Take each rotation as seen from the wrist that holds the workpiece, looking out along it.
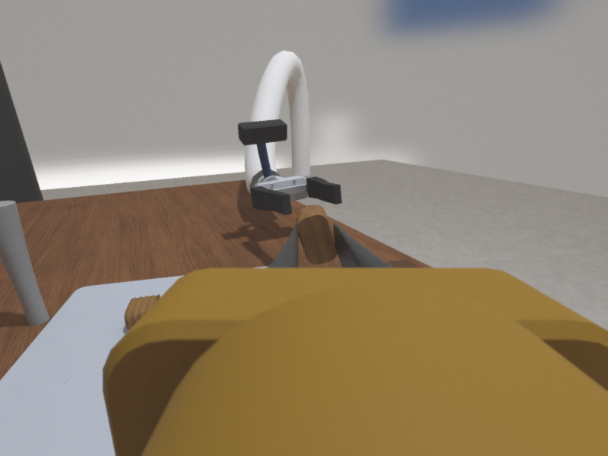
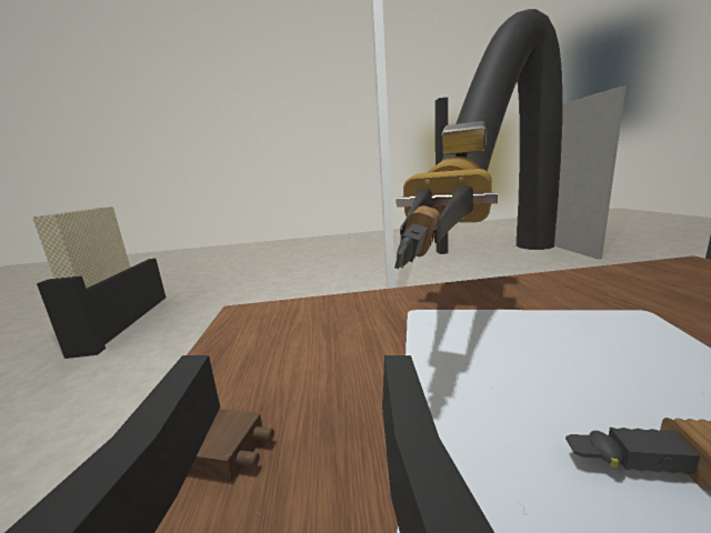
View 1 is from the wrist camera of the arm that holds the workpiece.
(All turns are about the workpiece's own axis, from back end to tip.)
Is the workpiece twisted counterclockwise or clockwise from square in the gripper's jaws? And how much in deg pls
18° counterclockwise

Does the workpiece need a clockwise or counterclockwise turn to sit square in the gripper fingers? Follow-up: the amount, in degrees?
18° clockwise
